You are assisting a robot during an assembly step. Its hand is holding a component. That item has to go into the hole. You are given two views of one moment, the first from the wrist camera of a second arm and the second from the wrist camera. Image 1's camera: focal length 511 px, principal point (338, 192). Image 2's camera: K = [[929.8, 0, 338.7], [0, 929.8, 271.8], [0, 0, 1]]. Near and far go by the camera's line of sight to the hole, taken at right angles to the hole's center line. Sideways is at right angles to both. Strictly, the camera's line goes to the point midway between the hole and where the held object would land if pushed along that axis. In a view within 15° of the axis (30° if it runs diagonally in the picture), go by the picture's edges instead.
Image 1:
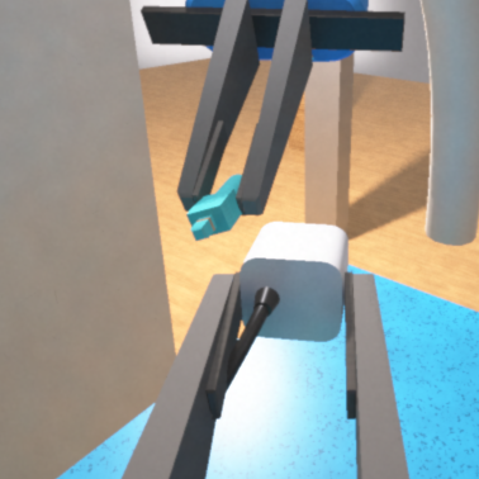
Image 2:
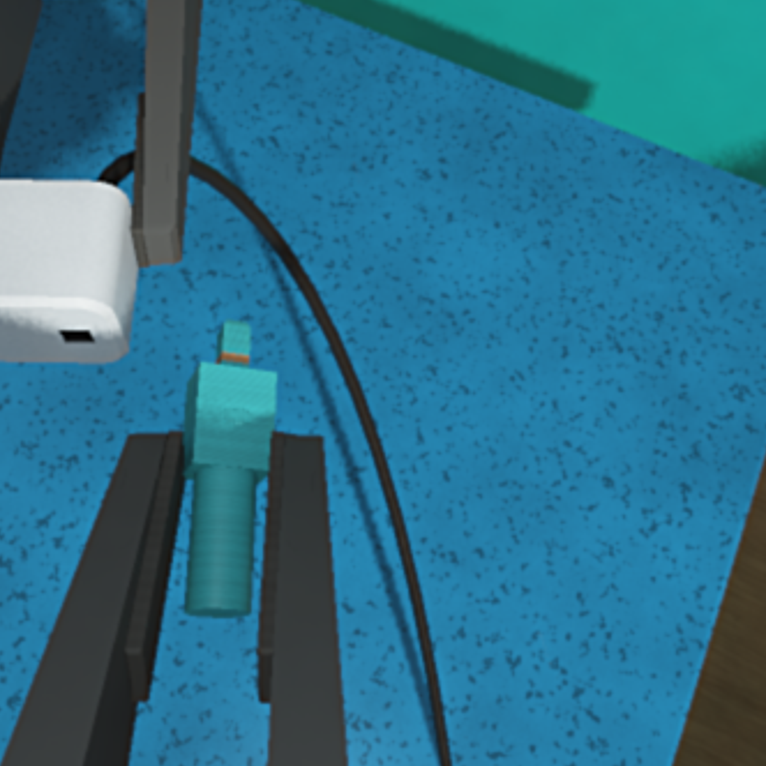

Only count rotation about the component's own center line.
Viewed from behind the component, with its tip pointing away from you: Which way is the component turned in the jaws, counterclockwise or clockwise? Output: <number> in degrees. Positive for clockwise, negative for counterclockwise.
19
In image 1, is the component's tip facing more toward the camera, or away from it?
Toward
